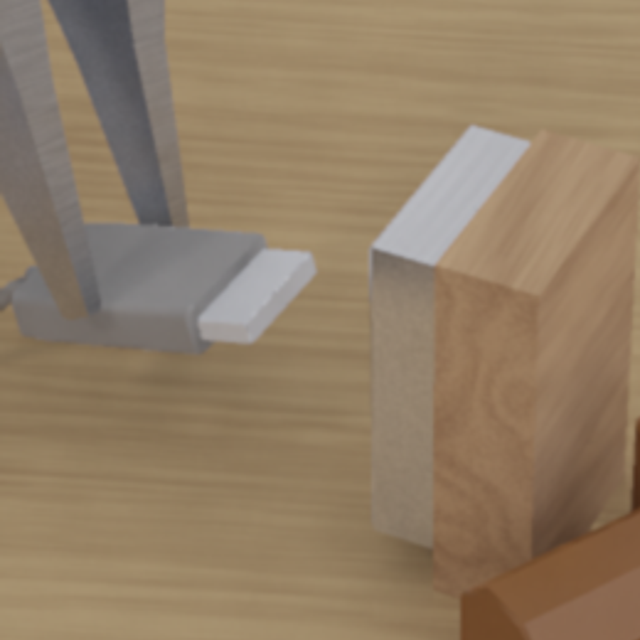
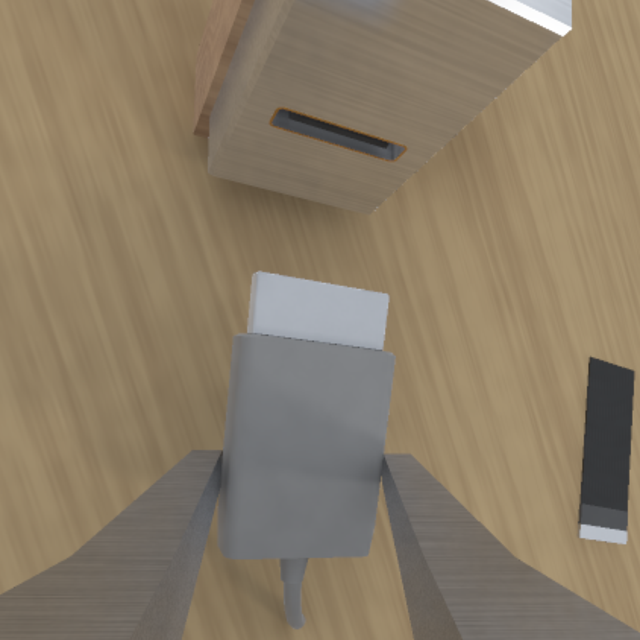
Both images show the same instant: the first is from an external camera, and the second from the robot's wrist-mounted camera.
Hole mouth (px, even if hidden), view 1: (419, 353)
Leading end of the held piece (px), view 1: (282, 297)
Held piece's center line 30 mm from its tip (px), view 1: (144, 286)
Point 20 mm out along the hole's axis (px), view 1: (320, 322)
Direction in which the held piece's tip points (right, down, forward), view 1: [0.92, 0.05, -0.39]
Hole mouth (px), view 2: (340, 136)
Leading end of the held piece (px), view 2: (323, 284)
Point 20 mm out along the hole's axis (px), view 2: (338, 238)
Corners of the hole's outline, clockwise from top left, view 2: (279, 107), (406, 147), (393, 161), (270, 124)
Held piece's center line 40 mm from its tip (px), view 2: (300, 500)
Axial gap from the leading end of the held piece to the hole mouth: 29.4 mm
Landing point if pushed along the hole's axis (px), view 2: (326, 130)
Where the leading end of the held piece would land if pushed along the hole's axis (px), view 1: (426, 342)

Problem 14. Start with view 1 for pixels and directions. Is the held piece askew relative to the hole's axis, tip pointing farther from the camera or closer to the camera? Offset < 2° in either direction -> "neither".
Closer

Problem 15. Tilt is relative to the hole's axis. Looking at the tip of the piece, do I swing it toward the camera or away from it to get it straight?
Away

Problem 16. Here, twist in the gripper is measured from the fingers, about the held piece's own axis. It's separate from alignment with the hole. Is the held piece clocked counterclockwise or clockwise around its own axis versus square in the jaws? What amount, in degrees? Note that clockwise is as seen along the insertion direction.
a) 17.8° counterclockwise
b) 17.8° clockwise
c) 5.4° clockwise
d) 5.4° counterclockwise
b

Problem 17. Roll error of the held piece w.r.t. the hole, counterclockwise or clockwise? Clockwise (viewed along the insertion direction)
Counterclockwise

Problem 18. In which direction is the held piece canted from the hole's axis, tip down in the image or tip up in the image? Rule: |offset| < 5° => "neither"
Up

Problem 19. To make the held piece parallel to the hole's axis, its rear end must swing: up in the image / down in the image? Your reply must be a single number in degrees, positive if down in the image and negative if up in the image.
-10.6

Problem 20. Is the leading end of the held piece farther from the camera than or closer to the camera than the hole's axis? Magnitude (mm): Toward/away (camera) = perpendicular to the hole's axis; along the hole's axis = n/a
Farther, 2.1 mm

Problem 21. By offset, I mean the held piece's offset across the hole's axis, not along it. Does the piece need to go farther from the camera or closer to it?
Closer to the camera, by 2.1 mm.

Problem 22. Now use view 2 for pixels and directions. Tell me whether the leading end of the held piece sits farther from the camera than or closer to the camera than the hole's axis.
Closer

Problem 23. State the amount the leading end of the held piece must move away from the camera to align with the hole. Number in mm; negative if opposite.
+1.5
